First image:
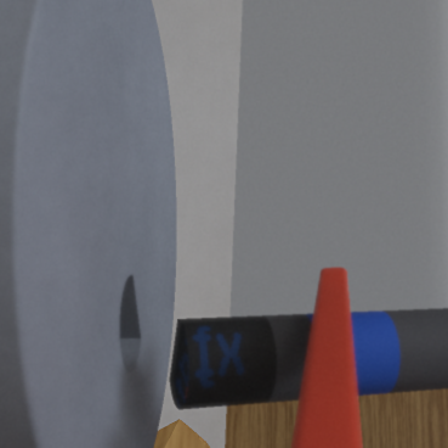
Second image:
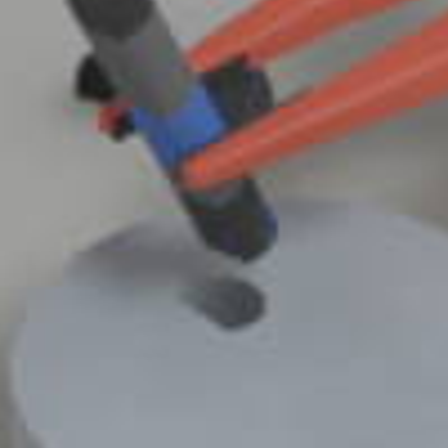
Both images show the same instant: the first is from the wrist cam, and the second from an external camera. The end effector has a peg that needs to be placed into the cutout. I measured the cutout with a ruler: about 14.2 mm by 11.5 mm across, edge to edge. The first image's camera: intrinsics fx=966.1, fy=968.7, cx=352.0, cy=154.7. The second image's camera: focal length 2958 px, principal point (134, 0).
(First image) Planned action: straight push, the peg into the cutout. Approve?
Not yet. Tilt the peg's back end 24° toward the viewer, pivoting on its tip. Shift the peg 5.9 mm toward the top of the picture and 4.0 mm away from the viewer. Then push it straight in.
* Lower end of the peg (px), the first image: (178, 363)
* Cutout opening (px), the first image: (131, 323)
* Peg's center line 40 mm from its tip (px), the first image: (428, 349)
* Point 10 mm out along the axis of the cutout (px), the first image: (199, 322)
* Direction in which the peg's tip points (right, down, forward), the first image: [-0.92, -0.03, -0.40]
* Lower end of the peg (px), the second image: (241, 239)
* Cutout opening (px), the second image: (222, 303)
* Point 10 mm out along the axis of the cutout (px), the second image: (222, 252)
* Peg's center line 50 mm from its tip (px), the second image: (111, 9)
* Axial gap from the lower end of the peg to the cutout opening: 7.8 mm
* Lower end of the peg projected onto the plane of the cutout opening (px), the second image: (241, 279)
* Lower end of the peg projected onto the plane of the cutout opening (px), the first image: (123, 364)
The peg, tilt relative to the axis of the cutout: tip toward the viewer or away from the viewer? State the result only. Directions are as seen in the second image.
Away
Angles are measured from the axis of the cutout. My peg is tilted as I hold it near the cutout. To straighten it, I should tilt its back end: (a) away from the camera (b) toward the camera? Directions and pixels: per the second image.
a
